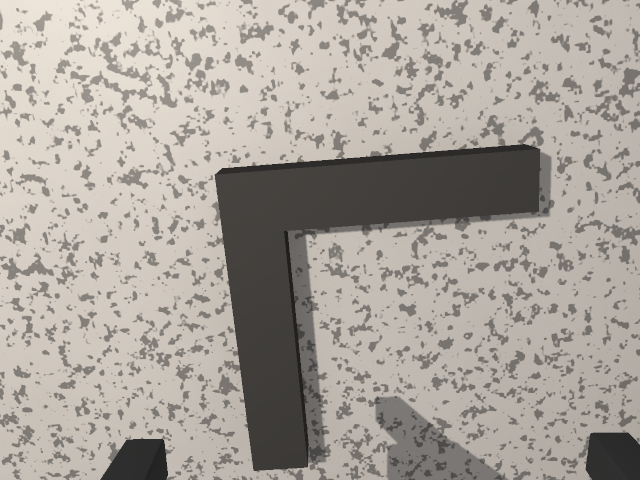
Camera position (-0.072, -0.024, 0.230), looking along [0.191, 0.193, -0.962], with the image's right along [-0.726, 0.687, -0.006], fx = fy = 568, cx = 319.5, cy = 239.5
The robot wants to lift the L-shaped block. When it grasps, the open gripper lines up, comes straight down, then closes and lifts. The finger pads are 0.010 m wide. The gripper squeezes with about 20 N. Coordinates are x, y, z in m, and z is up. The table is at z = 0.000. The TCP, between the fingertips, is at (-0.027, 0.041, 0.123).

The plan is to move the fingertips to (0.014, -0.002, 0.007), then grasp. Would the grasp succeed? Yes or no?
Yes

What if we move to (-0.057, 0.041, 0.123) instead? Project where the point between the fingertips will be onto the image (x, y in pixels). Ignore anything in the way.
(486, 368)

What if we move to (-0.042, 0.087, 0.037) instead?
(468, 361)

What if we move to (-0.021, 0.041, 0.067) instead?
(347, 352)
